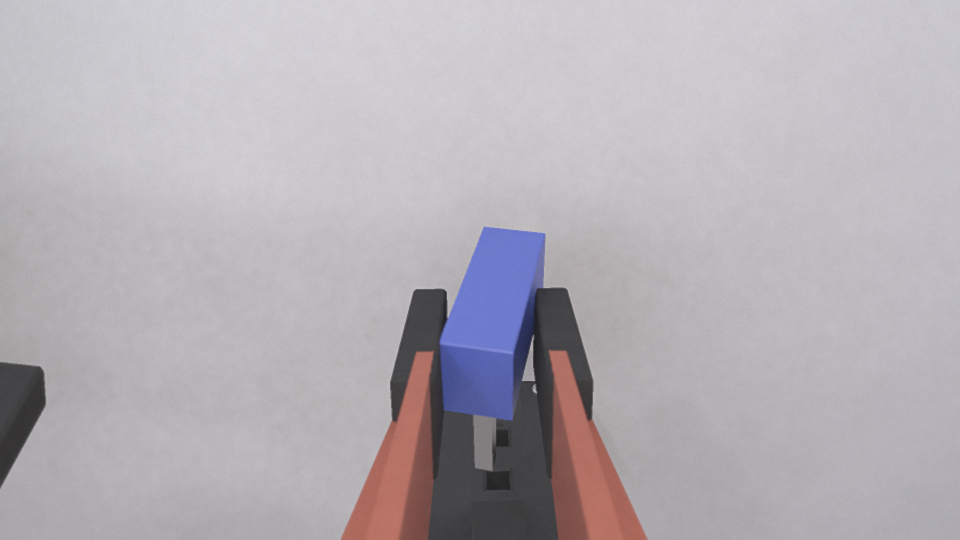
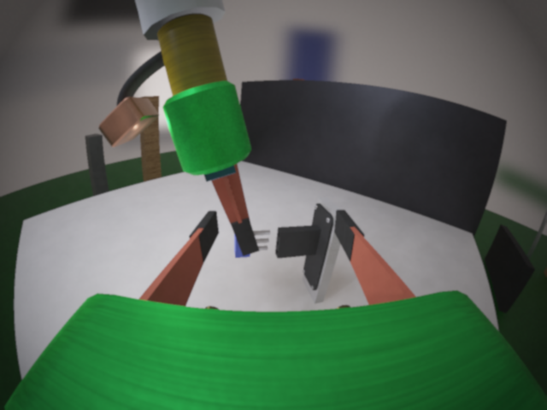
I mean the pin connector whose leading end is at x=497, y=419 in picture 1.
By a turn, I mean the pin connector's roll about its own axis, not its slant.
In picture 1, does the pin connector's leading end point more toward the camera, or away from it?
Away

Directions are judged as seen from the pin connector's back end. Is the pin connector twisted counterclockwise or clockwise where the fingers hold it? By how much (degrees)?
12° clockwise
